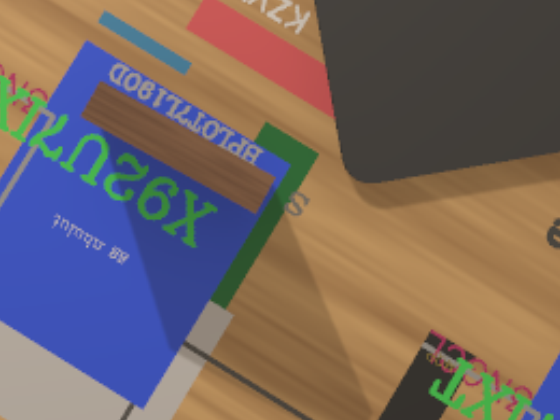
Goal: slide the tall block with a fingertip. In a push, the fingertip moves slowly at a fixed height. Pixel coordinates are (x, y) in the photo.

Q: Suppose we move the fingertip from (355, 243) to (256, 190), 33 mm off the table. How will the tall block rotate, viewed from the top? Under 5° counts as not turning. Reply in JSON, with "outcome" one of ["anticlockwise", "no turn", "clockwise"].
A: {"outcome": "no turn"}

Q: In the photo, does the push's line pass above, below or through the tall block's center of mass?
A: Through it

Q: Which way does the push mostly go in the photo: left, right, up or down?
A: left
